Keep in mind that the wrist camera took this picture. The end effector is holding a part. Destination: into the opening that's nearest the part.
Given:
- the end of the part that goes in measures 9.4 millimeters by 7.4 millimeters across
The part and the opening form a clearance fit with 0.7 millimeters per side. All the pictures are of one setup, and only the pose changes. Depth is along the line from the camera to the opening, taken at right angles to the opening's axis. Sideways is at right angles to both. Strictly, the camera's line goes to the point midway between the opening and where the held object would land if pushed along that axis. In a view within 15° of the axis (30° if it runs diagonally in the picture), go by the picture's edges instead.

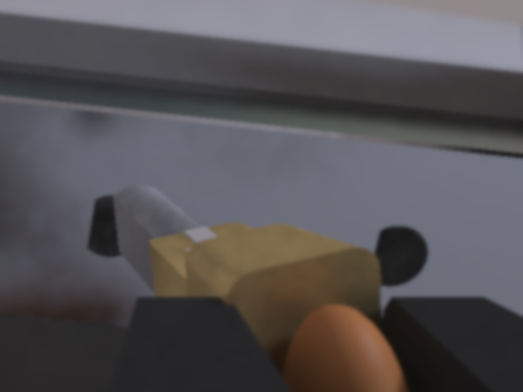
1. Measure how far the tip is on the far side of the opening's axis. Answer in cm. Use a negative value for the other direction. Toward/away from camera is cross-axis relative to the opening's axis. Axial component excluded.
-1.17
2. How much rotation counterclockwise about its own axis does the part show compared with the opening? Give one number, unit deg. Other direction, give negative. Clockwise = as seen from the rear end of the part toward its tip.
15
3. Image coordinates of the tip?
(135, 218)
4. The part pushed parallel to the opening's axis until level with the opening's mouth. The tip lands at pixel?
(108, 153)
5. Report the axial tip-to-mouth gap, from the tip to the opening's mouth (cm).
2.51

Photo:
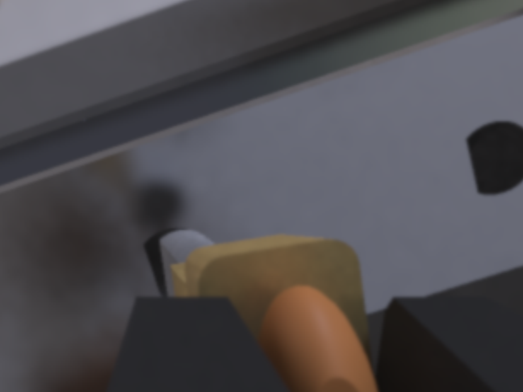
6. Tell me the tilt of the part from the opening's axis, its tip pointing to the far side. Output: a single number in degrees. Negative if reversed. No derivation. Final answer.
10
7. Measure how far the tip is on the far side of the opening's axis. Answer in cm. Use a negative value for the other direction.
-0.45
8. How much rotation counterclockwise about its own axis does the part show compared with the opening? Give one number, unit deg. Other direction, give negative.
-11
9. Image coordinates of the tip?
(183, 264)
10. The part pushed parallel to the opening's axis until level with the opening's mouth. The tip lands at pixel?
(169, 233)
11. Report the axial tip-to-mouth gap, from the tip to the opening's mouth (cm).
0.97

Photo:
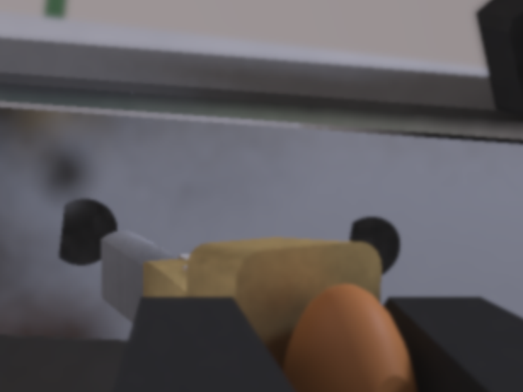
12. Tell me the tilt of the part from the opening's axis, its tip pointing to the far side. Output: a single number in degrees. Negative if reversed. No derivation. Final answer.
2
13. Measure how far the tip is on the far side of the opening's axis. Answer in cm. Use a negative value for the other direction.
-0.24
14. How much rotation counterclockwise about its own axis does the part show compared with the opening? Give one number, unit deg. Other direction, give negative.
5
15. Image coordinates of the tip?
(120, 266)
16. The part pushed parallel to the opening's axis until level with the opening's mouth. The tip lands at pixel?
(87, 212)
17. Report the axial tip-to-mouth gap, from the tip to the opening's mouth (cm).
2.10

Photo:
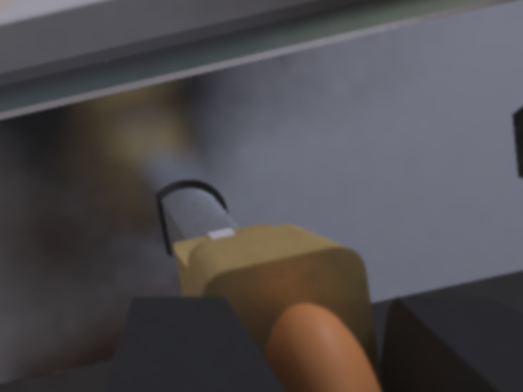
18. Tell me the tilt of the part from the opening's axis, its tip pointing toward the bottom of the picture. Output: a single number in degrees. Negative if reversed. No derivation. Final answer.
0
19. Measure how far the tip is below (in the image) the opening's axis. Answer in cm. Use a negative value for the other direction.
0.03
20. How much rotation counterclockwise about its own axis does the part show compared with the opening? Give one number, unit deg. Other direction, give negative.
0
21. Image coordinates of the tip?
(186, 221)
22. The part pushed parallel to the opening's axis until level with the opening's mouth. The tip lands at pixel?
(186, 221)
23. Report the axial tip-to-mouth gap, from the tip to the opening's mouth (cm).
0.02

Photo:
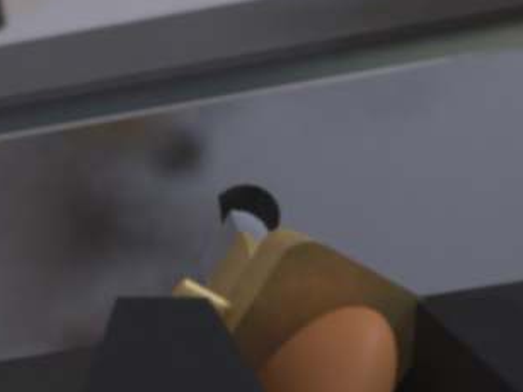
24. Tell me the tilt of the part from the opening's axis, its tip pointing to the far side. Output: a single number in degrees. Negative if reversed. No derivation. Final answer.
9
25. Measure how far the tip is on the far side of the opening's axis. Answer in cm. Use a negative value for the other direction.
-0.65
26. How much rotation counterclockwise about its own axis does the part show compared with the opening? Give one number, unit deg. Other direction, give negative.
-38
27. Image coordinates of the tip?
(233, 245)
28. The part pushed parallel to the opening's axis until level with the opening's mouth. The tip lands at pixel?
(203, 194)
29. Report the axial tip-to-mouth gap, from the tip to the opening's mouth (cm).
1.87

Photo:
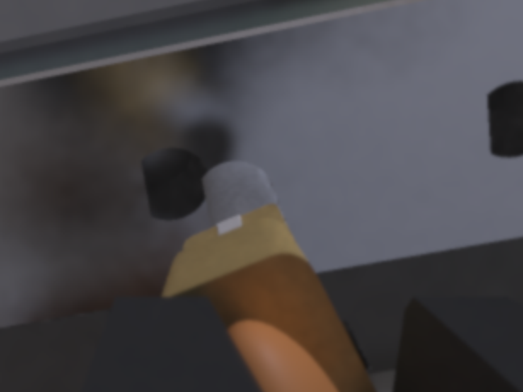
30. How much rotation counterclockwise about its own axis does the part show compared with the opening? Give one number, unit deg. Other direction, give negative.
17
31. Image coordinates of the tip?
(234, 194)
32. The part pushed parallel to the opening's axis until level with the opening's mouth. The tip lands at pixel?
(220, 169)
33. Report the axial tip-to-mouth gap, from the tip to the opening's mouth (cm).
0.89

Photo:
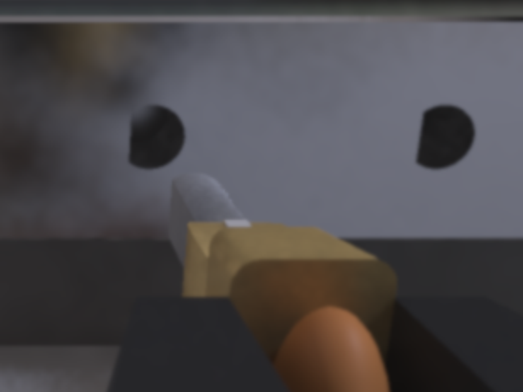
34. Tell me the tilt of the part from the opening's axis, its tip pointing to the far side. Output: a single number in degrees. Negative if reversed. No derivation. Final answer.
0
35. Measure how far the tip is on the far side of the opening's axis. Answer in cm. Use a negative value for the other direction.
0.00
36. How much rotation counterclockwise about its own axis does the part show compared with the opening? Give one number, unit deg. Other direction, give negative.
0
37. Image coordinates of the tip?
(190, 206)
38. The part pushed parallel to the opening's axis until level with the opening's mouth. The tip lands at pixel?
(151, 137)
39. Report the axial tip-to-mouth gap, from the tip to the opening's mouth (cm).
2.80

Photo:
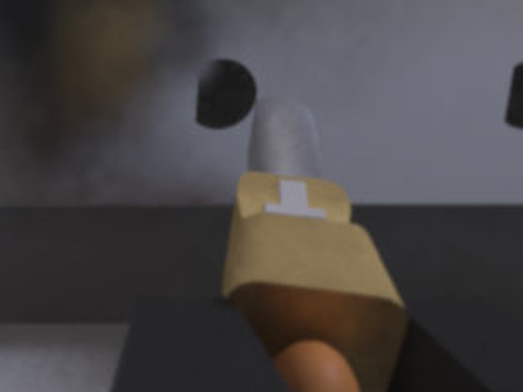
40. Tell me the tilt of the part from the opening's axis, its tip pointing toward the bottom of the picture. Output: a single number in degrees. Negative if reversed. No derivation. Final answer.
-16
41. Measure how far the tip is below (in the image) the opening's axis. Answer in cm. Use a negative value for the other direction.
-0.22
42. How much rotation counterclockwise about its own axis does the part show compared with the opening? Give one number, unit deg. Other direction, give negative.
0
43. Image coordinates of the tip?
(274, 127)
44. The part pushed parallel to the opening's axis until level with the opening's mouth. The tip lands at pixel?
(226, 80)
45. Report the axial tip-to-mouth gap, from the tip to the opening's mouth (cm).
2.27
